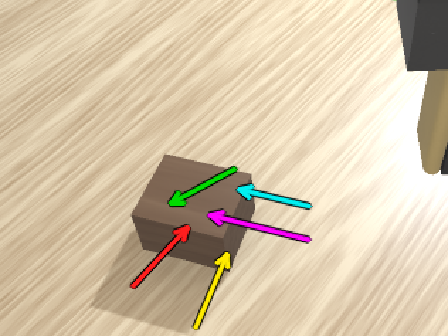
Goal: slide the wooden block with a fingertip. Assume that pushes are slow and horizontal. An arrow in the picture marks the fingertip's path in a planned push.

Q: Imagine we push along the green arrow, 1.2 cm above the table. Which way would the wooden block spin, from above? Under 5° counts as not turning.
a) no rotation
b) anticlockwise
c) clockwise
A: b
